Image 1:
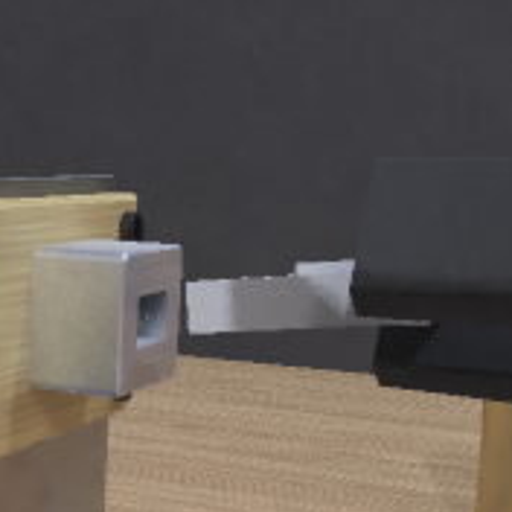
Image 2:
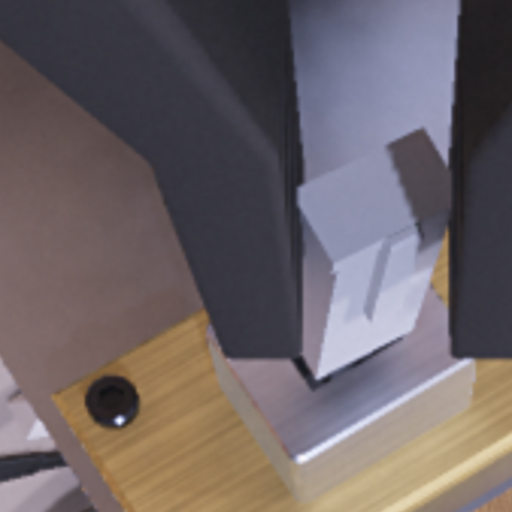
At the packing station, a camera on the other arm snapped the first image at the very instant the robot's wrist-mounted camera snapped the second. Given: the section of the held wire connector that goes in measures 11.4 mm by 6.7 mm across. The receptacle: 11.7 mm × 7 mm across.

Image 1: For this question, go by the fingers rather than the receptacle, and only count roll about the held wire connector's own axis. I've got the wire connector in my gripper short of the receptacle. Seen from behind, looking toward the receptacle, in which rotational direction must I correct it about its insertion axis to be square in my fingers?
Clockwise

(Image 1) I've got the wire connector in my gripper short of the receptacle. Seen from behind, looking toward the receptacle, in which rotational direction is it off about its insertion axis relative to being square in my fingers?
Counter-clockwise

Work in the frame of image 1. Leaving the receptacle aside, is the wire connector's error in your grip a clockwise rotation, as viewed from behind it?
No

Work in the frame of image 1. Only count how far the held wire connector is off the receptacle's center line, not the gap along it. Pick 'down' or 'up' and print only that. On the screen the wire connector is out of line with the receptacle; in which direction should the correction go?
down

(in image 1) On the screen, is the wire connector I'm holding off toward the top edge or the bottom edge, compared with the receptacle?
top

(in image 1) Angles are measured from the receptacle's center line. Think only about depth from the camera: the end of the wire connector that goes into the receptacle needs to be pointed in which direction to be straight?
Toward the camera

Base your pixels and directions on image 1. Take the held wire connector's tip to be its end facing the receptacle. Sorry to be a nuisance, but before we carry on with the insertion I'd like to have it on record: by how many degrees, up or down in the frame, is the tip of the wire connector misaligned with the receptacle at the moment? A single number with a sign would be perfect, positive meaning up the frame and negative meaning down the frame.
-7.6°

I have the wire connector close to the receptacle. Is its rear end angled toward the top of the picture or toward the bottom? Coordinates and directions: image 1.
Top
